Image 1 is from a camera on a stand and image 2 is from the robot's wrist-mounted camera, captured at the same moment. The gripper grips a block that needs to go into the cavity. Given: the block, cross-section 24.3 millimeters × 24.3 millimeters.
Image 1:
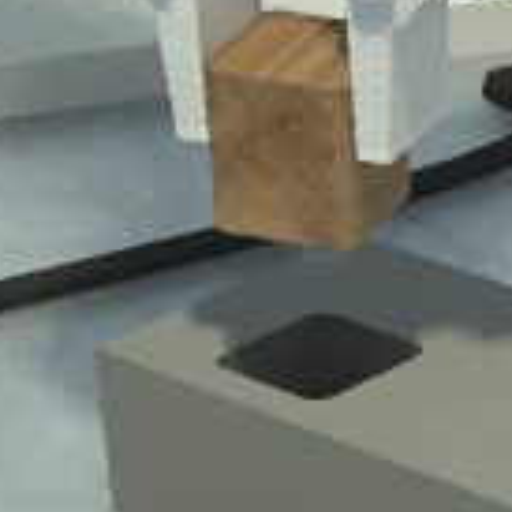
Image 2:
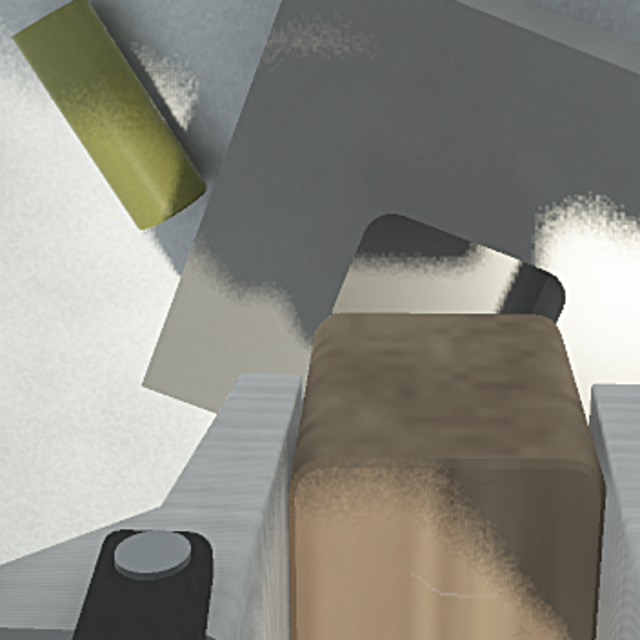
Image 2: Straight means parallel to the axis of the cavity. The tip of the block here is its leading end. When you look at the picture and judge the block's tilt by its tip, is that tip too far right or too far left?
The tip is too far left.

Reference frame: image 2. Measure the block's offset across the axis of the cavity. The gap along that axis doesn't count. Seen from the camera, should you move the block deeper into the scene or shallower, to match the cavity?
Deeper

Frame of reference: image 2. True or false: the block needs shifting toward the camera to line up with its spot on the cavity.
False

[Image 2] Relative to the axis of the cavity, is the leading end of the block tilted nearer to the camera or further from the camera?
nearer

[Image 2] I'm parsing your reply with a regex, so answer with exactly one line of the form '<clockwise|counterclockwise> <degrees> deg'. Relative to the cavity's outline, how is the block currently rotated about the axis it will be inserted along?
counterclockwise 21 deg

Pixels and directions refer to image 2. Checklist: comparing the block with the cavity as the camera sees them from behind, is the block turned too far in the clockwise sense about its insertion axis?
No
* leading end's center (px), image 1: (313, 211)
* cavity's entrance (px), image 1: (319, 355)
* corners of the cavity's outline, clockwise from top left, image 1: (206, 362), (321, 309), (432, 349), (318, 404)
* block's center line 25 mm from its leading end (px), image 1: (305, 65)
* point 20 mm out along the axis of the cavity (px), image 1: (310, 240)
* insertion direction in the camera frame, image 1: [-0.01, 0.88, 0.47]
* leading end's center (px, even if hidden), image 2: (436, 423)
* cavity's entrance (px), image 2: (436, 336)
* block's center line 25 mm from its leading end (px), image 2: (444, 574)
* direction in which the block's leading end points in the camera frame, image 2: [-0.02, -0.30, 0.95]
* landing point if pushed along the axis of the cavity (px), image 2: (439, 327)
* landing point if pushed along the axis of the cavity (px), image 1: (325, 353)
